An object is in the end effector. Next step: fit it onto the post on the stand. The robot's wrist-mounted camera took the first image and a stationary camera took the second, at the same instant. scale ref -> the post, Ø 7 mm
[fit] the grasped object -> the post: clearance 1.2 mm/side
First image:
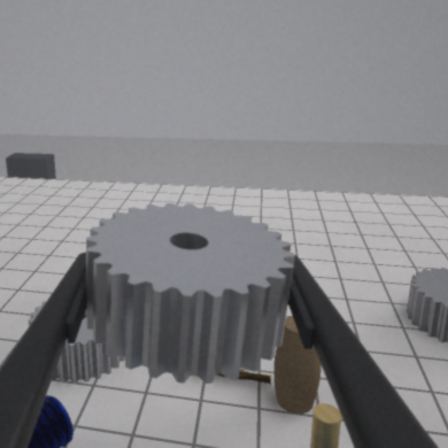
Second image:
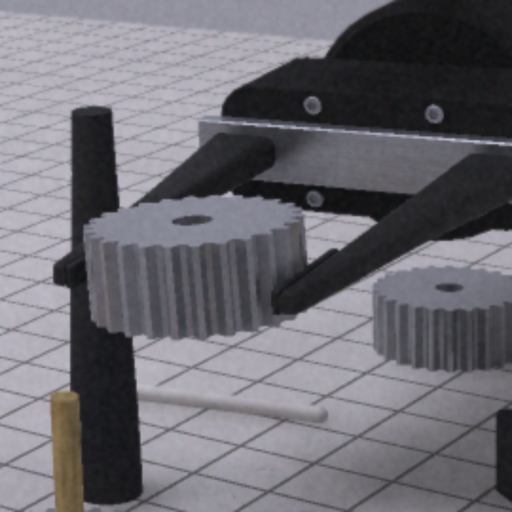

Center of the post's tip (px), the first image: (327, 413)
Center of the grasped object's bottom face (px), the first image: (183, 314)
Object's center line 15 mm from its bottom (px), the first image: (187, 262)
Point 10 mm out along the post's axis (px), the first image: (330, 381)
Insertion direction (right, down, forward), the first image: [0.03, 0.96, 0.29]
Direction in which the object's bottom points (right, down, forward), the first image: [-0.04, 0.95, 0.31]
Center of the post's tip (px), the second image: (64, 396)
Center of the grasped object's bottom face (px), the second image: (200, 308)
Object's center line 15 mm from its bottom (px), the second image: (194, 245)
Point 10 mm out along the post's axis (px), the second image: (62, 357)
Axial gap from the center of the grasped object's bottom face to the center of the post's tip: 27.5 mm
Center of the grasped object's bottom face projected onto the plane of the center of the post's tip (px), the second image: (203, 421)
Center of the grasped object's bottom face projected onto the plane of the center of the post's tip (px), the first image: (183, 403)
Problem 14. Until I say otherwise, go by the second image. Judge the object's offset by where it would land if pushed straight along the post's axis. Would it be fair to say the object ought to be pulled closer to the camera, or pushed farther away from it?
pushed
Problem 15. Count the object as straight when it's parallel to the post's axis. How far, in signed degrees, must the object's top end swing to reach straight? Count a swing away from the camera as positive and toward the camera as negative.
-3°
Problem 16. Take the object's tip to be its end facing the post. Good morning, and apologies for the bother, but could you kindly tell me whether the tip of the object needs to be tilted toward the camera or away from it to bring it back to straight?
Away
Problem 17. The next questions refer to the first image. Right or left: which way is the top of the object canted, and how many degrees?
Right, 4 degrees
